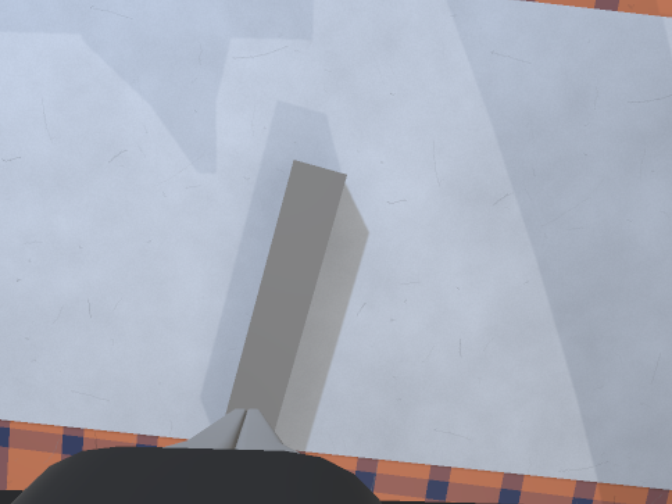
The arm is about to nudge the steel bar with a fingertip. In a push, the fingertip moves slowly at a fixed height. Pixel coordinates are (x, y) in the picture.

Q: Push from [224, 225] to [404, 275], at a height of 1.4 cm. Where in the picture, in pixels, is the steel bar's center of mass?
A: [276, 324]

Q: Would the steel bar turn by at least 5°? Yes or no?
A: Yes
